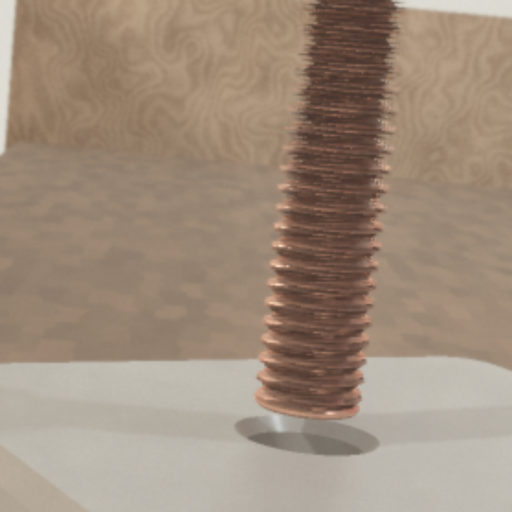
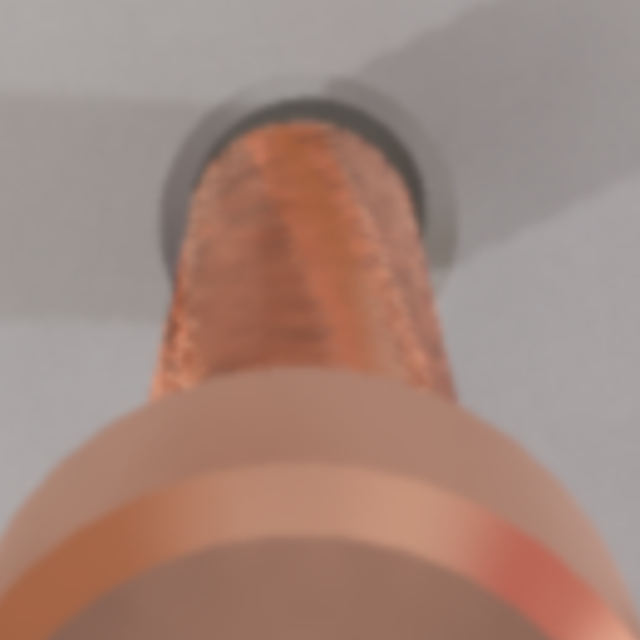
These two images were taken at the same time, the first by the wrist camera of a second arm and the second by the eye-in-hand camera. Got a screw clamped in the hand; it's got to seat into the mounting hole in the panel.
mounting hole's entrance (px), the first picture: (306, 434)
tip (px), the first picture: (306, 406)
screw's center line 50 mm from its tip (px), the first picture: (348, 57)
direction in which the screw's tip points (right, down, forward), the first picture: [-0.09, 0.97, 0.23]
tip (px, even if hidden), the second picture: (302, 232)
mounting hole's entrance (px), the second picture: (308, 224)
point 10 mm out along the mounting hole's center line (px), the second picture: (309, 255)
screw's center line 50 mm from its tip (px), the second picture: (301, 449)
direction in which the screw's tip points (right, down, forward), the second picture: [0.00, 0.01, 1.00]
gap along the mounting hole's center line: 4.1 mm
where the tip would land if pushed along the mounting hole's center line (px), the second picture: (302, 220)
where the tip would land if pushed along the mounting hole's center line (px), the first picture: (303, 433)
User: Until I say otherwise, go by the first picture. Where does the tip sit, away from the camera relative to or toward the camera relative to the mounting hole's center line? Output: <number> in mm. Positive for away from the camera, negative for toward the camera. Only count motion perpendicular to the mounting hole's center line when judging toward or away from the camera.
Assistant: 0.2
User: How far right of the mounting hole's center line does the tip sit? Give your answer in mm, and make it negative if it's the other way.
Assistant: -0.5
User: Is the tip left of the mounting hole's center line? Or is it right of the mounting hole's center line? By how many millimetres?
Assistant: left, 0.5 mm
